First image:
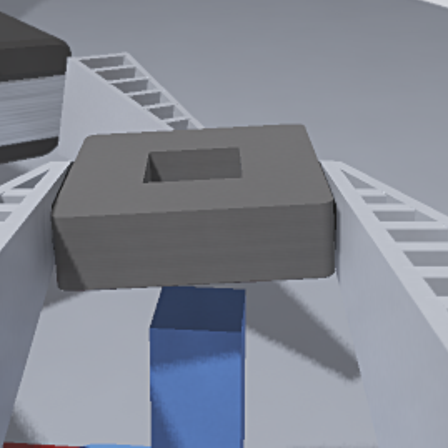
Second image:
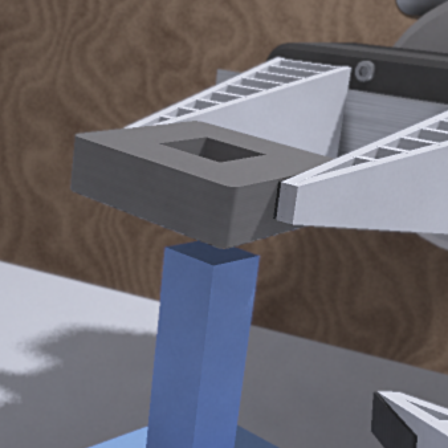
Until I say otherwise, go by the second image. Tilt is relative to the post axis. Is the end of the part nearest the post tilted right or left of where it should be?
left

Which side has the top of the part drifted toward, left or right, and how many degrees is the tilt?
Right, 2°

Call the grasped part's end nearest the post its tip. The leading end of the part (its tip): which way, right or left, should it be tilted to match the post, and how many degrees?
Right, 2°

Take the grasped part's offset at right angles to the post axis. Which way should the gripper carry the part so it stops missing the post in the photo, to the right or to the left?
It should carry it to the right.

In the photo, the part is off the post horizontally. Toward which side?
The left side

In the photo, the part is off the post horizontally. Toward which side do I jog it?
The right side

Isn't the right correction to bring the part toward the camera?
No

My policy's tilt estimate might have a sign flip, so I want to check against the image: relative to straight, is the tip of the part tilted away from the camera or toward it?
The tip is tilted away from the camera.

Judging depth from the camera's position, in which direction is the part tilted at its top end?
Toward the camera's position
